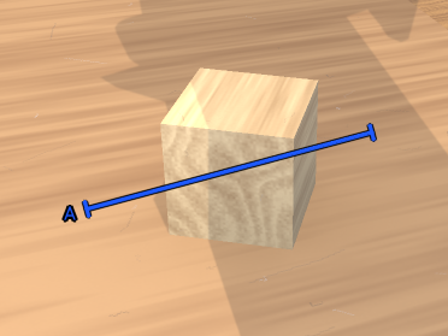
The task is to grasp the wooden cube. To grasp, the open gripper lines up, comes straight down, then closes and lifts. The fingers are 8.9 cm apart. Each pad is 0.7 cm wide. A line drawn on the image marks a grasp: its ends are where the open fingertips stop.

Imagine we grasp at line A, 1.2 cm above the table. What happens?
It's held firmly, and lifts cleanly.
